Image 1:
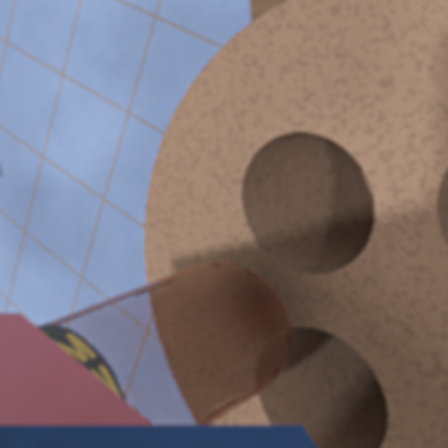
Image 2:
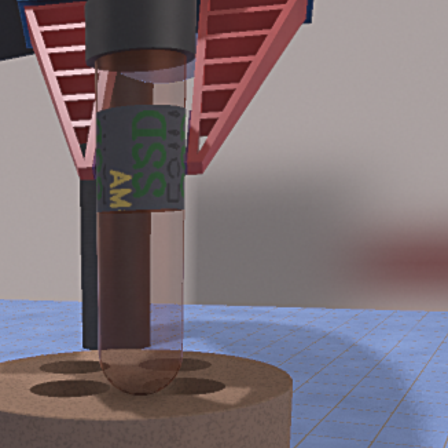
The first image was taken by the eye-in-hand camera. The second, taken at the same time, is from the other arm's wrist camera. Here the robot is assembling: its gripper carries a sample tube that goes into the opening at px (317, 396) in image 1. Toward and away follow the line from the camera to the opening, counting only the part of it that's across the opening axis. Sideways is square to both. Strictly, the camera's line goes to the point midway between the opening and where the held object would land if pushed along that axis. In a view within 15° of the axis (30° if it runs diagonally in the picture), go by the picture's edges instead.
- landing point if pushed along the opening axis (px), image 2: [140, 395]
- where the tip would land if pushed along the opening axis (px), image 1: [256, 312]
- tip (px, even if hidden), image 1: [255, 313]
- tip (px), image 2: [140, 394]
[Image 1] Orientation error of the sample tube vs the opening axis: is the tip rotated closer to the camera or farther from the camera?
farther
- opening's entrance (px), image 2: [183, 386]
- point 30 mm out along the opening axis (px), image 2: [184, 288]
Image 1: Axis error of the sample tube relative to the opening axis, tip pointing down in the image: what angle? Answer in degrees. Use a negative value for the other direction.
-2
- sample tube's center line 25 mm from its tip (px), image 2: [140, 309]
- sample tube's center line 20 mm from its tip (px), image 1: [194, 343]
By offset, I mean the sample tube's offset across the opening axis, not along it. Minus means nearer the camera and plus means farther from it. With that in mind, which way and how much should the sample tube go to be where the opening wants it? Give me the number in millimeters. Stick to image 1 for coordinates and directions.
-2.1 mm
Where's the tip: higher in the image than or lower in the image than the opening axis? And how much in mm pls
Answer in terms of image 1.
17.8 mm higher
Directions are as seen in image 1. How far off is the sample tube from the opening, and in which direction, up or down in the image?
17.8 mm up
